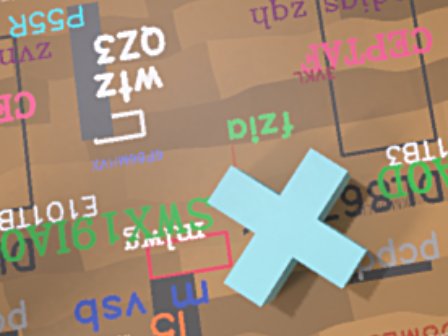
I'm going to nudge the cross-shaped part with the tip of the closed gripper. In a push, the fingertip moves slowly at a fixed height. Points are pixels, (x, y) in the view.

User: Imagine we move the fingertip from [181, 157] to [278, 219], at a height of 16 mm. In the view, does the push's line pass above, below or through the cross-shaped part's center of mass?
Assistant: Through it

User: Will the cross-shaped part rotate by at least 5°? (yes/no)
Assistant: no
